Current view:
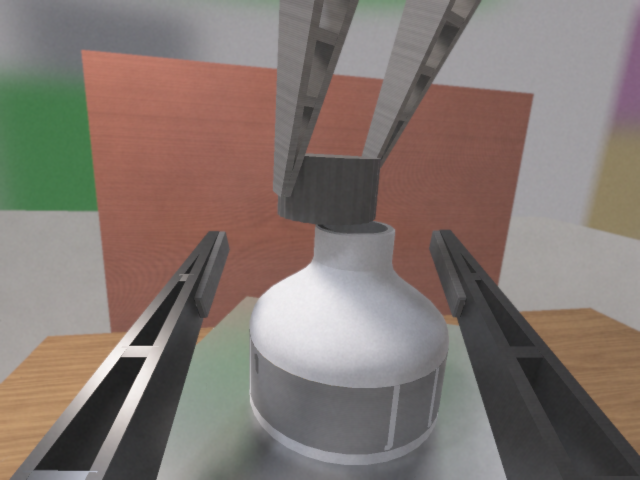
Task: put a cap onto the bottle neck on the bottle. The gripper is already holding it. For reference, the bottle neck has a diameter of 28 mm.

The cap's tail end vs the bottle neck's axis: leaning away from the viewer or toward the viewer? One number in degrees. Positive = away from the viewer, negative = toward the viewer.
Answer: 0

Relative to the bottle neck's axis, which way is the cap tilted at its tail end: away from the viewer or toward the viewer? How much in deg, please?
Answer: 0°

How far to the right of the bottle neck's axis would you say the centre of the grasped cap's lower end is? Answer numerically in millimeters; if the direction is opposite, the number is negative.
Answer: -10.3

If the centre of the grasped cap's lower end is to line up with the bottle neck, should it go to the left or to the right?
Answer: Right

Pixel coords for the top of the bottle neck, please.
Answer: (355, 225)

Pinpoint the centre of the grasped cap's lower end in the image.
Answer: (326, 214)

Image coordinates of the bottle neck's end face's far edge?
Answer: (354, 218)

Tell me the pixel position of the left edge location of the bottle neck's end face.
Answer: (317, 223)

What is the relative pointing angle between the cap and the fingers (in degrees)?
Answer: 20°

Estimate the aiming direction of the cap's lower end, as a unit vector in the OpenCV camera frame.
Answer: [-0.05, 0.97, 0.25]

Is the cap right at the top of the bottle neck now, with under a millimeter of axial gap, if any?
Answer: No

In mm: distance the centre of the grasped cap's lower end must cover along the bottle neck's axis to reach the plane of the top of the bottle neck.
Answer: 3.1 mm

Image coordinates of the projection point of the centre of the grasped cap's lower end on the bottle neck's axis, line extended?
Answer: (355, 216)

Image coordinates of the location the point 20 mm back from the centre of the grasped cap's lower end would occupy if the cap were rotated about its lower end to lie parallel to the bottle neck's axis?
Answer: (329, 156)

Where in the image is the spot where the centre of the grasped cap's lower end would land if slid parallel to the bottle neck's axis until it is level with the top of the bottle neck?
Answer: (326, 223)
